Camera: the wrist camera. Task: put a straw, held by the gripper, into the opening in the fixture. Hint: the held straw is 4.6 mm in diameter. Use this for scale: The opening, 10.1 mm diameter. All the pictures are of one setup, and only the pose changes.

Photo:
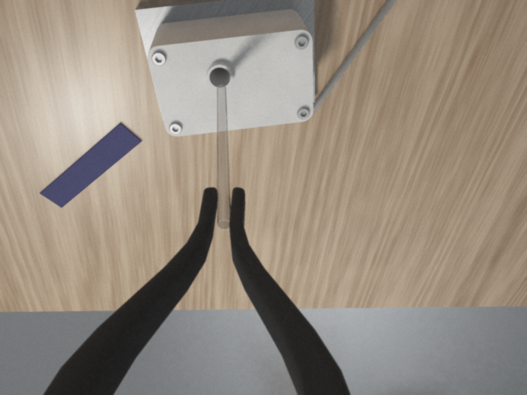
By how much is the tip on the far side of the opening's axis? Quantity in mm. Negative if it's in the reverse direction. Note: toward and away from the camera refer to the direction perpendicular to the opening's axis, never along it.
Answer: 2.3

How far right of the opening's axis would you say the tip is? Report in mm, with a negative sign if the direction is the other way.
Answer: 0.6

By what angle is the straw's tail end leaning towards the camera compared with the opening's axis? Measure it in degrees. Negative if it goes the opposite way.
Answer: -5
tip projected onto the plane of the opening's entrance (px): (221, 82)
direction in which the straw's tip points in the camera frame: [-0.08, -0.68, 0.73]

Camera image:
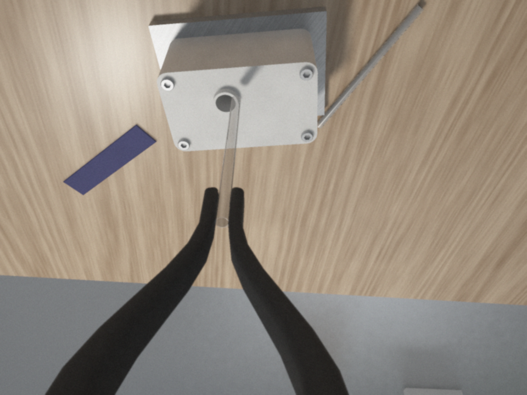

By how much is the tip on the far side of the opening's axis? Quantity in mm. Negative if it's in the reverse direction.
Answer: -6.3

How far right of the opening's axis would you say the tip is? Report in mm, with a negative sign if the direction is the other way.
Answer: 5.0

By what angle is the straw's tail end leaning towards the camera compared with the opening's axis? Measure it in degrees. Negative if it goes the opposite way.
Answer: 6
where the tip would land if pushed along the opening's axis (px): (236, 93)
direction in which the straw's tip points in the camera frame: [0.00, -0.62, 0.79]

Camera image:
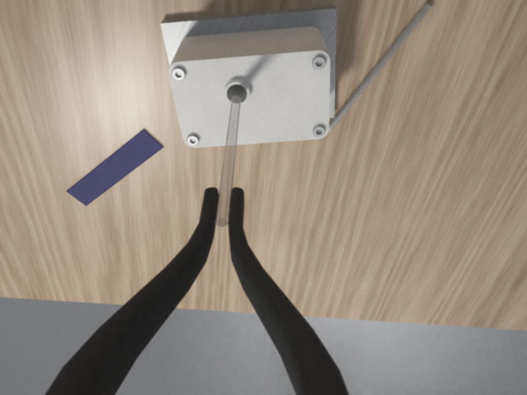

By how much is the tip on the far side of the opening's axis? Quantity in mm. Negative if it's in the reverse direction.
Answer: 0.0

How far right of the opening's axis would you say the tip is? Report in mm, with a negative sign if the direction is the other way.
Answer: 0.0

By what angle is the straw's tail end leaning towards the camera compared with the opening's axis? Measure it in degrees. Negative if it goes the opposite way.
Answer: 0
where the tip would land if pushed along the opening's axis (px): (236, 94)
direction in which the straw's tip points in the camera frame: [0.00, -0.62, 0.79]

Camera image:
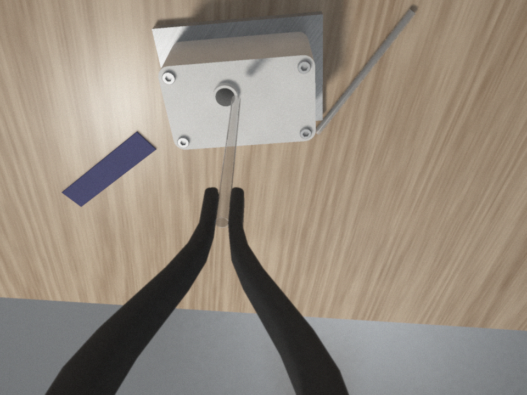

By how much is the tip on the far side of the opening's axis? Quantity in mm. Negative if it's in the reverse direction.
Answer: -5.2

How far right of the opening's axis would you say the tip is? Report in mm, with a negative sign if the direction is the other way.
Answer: 5.6

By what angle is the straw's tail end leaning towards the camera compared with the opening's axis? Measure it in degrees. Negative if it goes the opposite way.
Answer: 0
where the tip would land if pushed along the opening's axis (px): (237, 89)
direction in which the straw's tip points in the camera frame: [0.00, -0.62, 0.79]
